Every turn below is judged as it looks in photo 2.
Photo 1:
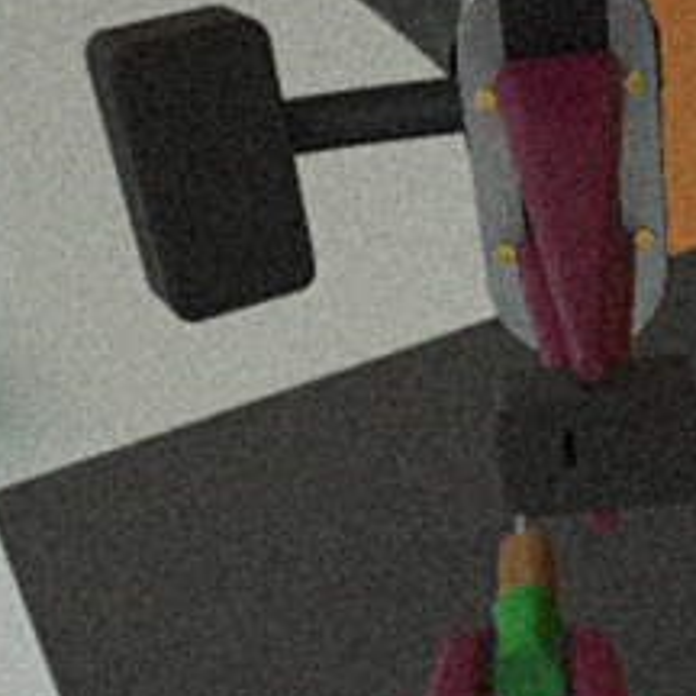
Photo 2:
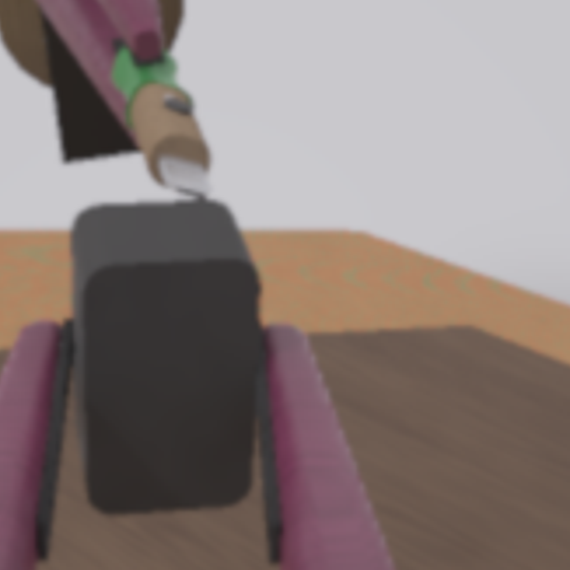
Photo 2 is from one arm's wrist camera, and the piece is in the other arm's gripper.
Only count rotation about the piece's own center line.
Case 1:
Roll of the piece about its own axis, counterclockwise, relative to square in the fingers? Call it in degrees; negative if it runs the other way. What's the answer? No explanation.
-25
